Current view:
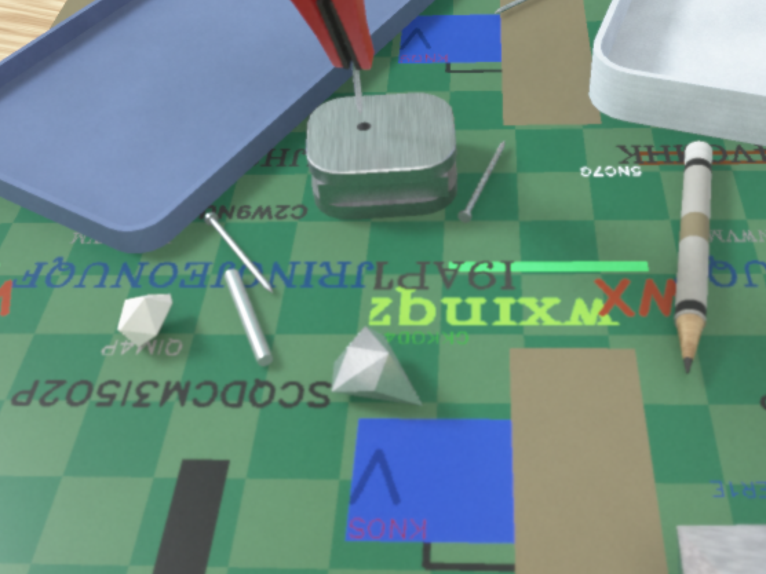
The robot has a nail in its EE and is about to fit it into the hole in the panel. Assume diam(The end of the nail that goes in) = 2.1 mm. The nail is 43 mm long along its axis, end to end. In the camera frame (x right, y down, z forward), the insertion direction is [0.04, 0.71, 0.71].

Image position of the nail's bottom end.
(360, 114)

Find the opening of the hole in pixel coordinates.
(363, 126)

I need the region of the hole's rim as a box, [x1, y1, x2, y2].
[356, 122, 371, 131]

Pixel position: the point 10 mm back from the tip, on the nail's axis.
(357, 89)

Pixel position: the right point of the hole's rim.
(371, 125)

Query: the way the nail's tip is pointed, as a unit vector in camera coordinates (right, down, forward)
[0.04, 0.71, 0.71]

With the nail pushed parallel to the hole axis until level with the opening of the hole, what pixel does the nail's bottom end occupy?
(362, 130)
